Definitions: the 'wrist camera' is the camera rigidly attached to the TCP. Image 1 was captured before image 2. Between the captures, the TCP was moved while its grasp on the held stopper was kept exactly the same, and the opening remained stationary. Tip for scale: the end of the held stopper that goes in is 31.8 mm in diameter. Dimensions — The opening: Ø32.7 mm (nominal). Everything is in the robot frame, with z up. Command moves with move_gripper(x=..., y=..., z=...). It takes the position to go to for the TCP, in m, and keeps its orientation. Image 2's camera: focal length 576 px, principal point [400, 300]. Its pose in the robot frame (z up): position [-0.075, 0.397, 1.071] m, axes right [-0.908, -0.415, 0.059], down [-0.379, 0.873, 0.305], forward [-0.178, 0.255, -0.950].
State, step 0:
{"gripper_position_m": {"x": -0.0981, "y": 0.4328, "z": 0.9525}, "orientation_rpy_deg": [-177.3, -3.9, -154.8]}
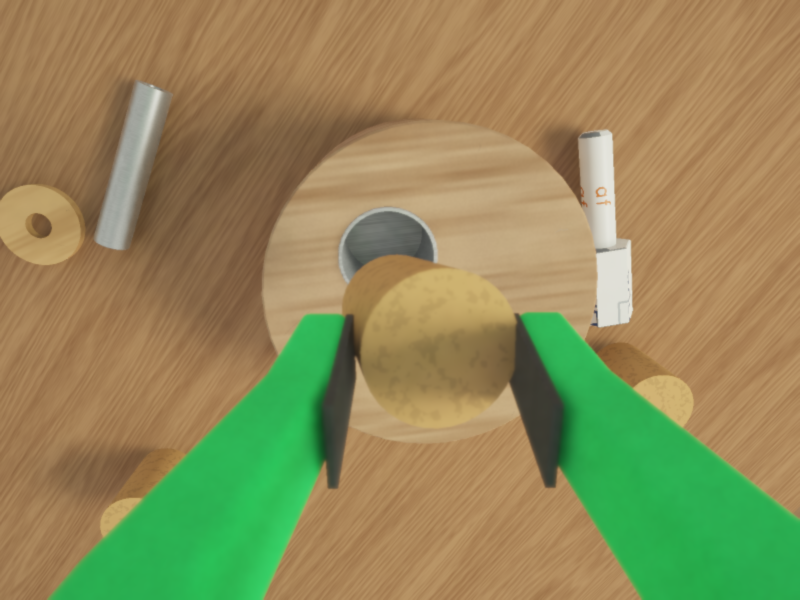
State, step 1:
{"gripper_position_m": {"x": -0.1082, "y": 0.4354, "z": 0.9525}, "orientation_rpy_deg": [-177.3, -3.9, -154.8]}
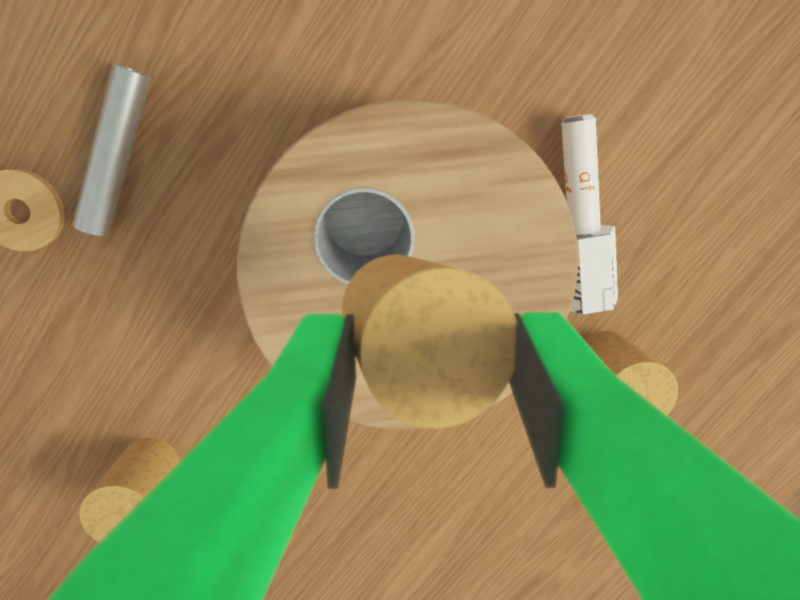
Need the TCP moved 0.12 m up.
move_gripper(x=-0.1082, y=0.4354, z=1.0725)

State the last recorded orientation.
[-177.3, -3.9, -154.8]

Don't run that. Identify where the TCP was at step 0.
{"x": -0.0981, "y": 0.4328, "z": 0.9525}
